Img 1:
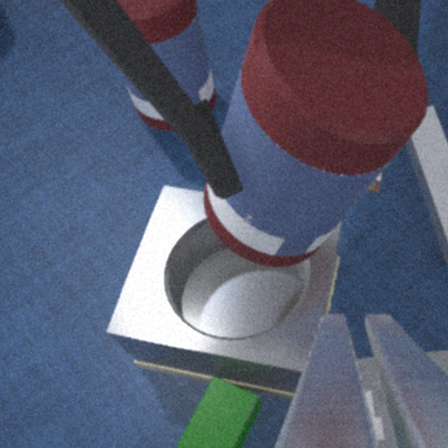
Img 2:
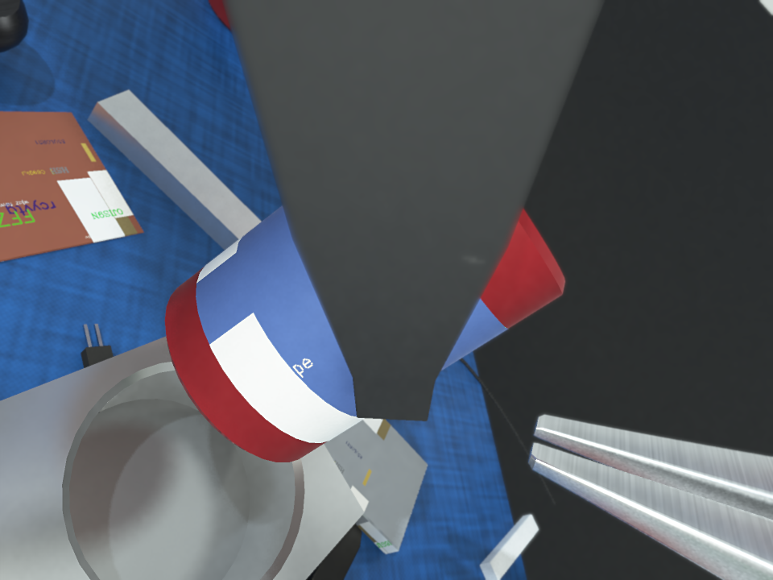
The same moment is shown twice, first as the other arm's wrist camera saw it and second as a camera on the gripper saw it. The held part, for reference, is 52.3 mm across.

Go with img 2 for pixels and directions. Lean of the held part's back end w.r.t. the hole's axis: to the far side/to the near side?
Far side
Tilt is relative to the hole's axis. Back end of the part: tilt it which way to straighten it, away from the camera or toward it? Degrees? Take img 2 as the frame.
Toward the camera, 21°
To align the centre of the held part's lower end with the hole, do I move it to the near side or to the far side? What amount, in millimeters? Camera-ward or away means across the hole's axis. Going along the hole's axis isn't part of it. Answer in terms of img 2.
Near side, 10.6 mm
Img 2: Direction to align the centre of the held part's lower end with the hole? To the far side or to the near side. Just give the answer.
Near side
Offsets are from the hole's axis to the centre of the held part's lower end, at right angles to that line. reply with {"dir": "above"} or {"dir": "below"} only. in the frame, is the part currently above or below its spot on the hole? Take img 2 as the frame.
{"dir": "above"}
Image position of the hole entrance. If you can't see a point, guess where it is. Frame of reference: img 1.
(236, 271)
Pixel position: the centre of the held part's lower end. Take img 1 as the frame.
(266, 211)
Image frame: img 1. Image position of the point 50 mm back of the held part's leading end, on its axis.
(312, 126)
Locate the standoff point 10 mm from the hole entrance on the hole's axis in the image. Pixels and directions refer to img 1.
(233, 259)
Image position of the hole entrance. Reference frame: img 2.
(203, 477)
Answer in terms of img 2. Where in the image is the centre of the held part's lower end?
(244, 370)
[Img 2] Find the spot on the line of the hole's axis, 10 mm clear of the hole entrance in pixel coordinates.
(222, 467)
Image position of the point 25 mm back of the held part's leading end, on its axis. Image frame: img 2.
(320, 316)
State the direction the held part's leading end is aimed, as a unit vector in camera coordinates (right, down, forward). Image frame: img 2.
[-0.80, 0.55, 0.23]
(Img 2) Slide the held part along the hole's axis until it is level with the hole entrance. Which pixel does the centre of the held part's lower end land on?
(201, 399)
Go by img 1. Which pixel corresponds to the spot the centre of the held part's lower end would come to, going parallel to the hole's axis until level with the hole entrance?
(270, 241)
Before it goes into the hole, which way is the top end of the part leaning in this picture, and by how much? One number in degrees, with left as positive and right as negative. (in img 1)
-21°
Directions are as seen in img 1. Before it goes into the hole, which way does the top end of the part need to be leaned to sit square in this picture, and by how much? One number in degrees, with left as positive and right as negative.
21°
